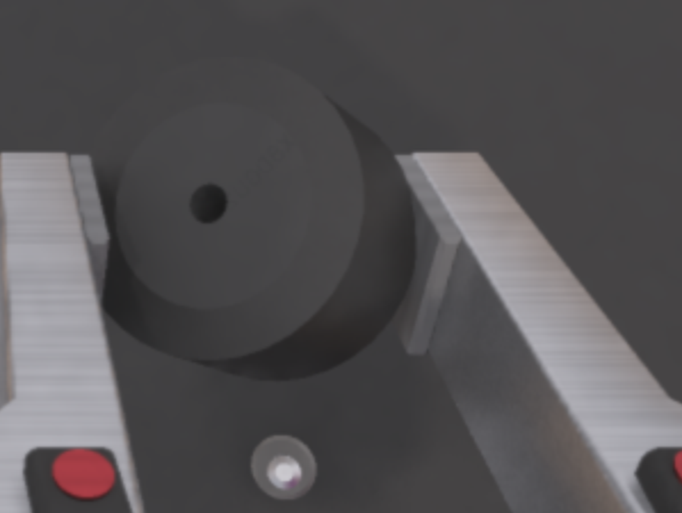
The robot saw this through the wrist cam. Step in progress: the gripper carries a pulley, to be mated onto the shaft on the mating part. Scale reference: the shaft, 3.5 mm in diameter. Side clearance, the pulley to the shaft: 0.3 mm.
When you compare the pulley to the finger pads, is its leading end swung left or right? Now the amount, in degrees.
Right, 39°
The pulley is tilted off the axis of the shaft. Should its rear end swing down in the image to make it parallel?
Yes
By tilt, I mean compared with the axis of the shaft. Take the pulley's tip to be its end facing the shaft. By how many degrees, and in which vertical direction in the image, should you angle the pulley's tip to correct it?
5° up
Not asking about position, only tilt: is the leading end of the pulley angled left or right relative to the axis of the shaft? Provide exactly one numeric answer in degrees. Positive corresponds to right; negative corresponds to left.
+22
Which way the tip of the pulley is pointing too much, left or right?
It points too much to the right.
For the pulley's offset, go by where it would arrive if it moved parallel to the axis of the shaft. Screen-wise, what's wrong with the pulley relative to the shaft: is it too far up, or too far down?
It's too far up on the screen.
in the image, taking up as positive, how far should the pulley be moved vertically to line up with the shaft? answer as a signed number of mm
-24.7 mm
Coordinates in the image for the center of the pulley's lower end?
x=274, y=237
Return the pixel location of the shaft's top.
x=284, y=472
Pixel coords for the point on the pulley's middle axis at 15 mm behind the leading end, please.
x=214, y=206
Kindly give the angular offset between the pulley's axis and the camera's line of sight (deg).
26°
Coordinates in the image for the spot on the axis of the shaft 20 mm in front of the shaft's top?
x=284, y=476
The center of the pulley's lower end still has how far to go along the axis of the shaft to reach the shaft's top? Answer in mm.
Can't tell exactly from nearly end-on: roughly 0 to 11 mm. A look from the side would settle it.
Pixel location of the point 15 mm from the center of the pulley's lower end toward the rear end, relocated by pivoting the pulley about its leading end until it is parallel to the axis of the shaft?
x=274, y=215
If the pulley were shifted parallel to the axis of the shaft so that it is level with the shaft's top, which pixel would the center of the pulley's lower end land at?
x=275, y=245
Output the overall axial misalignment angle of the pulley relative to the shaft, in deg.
23°
